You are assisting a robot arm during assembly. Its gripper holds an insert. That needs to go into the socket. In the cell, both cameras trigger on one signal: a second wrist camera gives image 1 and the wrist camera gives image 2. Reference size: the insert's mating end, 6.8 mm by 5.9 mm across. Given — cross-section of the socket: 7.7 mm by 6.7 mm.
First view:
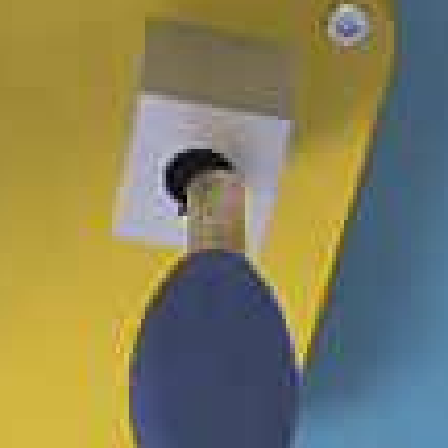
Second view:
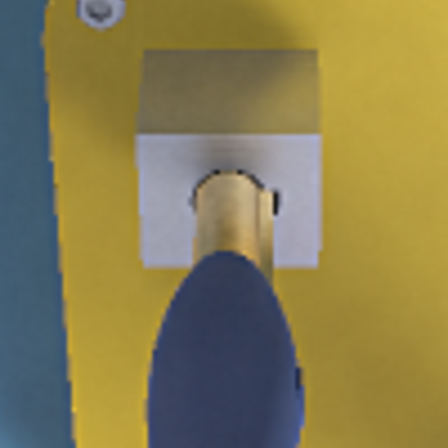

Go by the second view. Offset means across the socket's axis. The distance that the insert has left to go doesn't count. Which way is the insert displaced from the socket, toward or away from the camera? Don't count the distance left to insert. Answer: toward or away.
toward

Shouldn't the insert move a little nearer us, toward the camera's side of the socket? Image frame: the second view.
No
